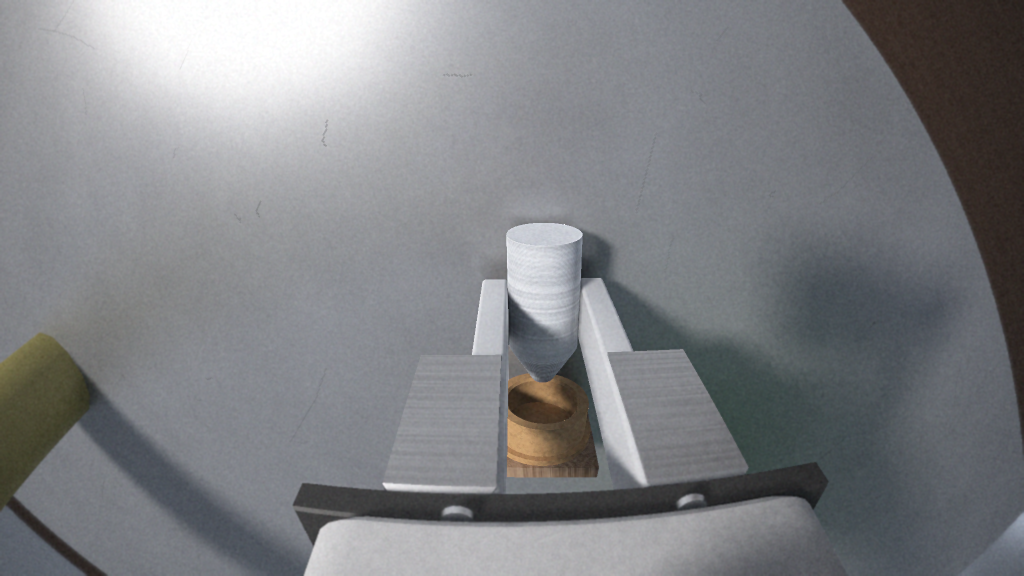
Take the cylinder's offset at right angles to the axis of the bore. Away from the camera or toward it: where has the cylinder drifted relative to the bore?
Away from it
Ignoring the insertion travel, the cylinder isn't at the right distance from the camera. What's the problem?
It's too far from the camera.
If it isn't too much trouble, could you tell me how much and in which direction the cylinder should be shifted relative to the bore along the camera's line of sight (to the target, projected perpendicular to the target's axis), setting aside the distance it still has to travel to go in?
4.9 mm toward the camera
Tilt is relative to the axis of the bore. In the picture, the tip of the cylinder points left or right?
right
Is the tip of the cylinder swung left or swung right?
It's swung right.
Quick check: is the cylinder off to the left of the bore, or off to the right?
It's off to the left.
